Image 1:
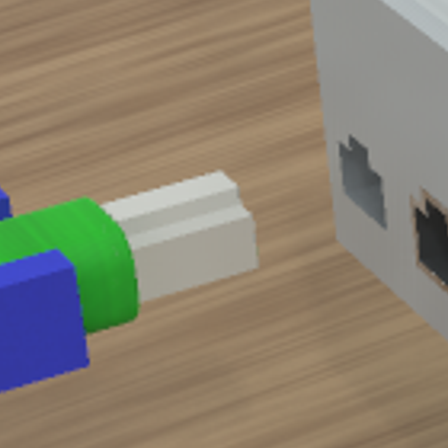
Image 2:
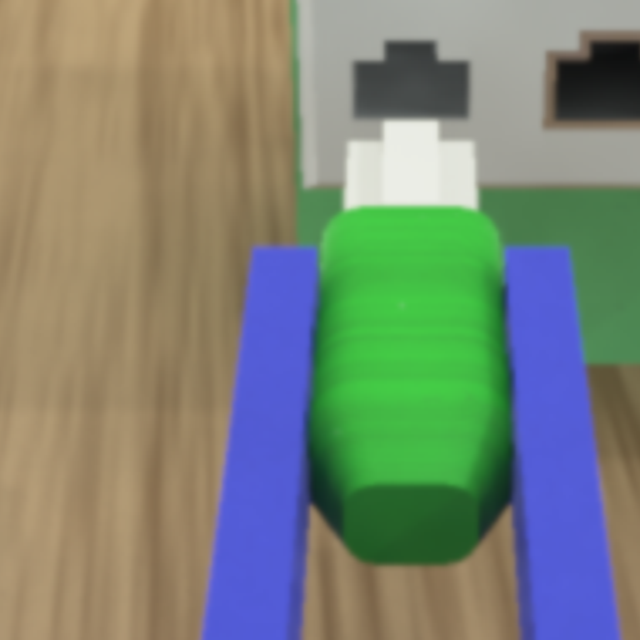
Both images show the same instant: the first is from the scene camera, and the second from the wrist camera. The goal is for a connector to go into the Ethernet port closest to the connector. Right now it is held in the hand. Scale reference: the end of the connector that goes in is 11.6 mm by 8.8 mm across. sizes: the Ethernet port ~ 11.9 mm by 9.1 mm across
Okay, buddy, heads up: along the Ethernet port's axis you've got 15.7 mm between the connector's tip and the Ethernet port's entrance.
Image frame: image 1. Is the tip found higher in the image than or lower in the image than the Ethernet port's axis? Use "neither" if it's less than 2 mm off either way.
neither
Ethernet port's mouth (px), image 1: (362, 185)
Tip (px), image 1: (236, 221)
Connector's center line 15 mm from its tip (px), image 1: (113, 257)
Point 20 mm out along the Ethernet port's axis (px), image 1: (201, 232)
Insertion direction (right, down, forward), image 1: [0.90, -0.28, 0.34]
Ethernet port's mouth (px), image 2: (410, 90)
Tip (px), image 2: (410, 170)
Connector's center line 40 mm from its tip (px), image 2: (410, 444)
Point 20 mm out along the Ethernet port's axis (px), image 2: (410, 194)
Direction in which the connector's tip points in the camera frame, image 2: [0.00, -0.45, 0.89]
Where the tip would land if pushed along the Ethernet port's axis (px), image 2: (410, 90)
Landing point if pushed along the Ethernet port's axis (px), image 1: (362, 185)
